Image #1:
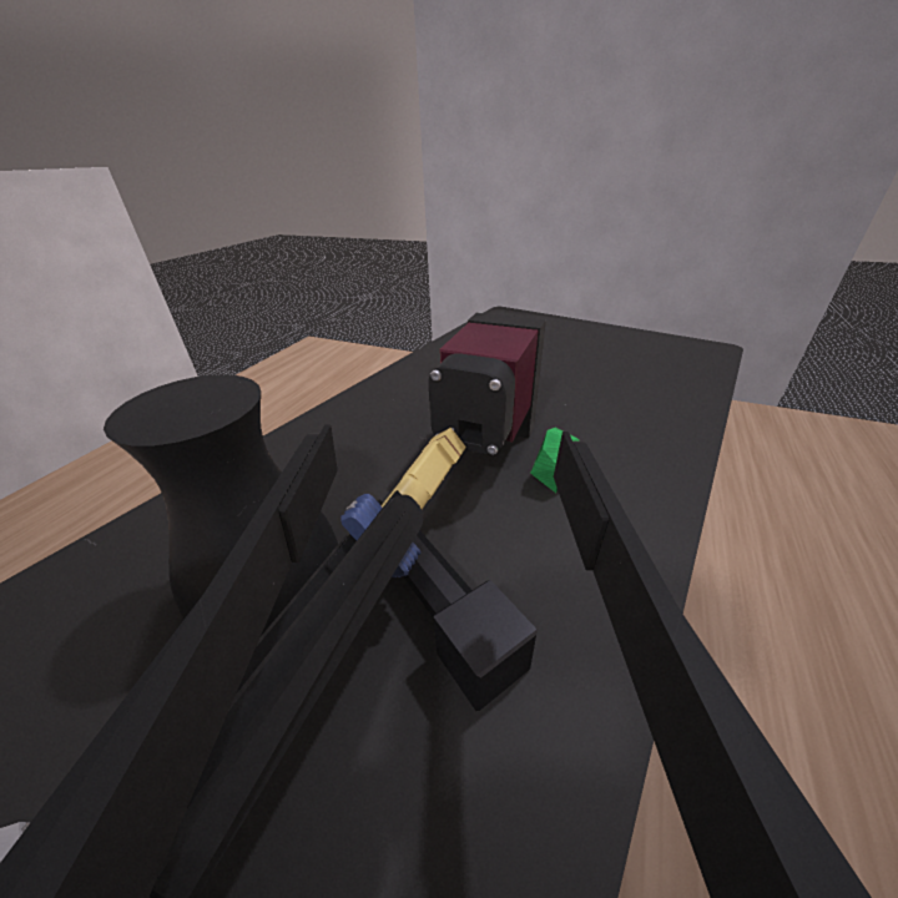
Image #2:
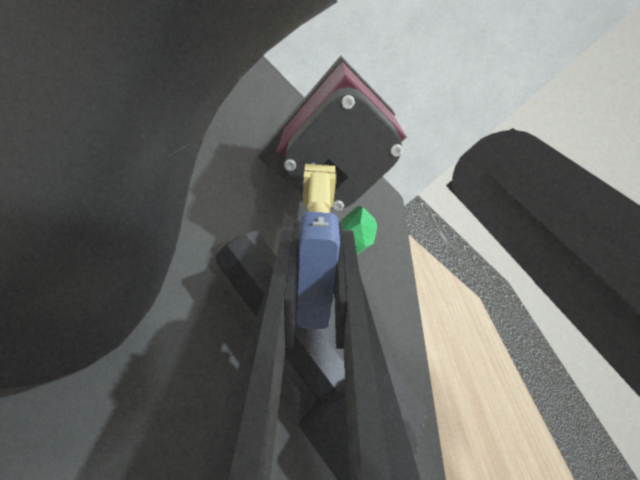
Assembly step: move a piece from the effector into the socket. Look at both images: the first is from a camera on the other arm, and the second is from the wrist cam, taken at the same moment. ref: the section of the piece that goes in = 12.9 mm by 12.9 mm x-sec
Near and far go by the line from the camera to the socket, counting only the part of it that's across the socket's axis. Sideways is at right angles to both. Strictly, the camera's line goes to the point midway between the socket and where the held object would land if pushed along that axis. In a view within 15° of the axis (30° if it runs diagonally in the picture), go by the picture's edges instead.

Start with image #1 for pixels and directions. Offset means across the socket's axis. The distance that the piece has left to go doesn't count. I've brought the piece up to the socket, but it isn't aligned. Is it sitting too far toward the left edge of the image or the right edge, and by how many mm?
The left edge, 6 mm
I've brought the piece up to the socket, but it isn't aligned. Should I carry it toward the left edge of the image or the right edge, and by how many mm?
The right edge, 6 mm
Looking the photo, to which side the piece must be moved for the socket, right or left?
Right
